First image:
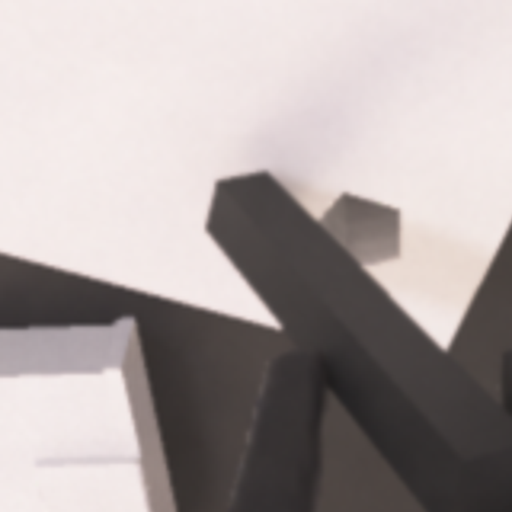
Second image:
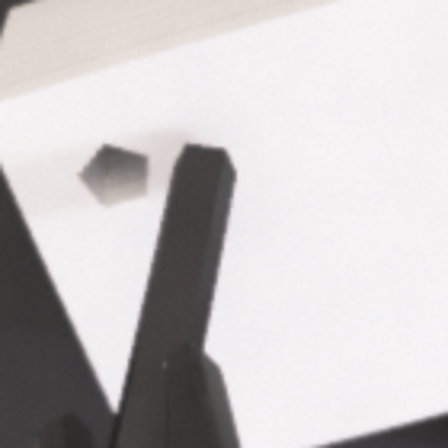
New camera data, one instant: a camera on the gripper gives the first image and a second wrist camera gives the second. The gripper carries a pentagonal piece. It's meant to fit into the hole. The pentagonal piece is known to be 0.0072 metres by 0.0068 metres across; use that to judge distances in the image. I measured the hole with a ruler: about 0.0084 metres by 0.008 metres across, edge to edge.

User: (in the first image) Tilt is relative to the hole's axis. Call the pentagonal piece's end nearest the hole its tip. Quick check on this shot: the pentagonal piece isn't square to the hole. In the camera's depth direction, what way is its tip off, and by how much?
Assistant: Away from the camera, 16.5°
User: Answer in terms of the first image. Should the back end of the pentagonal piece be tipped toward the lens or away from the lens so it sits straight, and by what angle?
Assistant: Away from the lens, 16.5°
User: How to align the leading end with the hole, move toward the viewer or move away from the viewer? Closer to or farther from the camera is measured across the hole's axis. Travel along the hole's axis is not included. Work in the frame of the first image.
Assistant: away
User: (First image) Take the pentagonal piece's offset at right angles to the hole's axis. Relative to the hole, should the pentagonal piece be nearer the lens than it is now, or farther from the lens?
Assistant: Farther
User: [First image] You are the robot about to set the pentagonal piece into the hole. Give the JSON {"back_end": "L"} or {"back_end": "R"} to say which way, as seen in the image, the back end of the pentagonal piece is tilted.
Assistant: {"back_end": "R"}
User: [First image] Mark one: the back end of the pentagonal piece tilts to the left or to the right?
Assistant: right
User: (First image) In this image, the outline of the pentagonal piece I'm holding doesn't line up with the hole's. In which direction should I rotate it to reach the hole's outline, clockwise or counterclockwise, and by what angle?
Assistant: Clockwise, 18.4°.
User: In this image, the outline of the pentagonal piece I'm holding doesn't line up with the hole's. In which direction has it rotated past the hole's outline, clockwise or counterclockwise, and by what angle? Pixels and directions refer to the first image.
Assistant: Counterclockwise, 18.4°.
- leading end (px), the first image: (244, 208)
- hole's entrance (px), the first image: (359, 232)
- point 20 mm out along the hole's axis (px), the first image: (349, 397)
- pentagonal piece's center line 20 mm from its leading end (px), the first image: (333, 309)
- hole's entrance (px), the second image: (116, 176)
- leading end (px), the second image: (205, 162)
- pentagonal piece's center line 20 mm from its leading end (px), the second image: (172, 322)
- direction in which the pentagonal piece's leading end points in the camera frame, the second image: [0.21, -0.83, 0.52]
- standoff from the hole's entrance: 1.7 mm
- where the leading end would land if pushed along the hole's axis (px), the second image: (204, 154)
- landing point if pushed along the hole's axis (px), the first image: (246, 196)
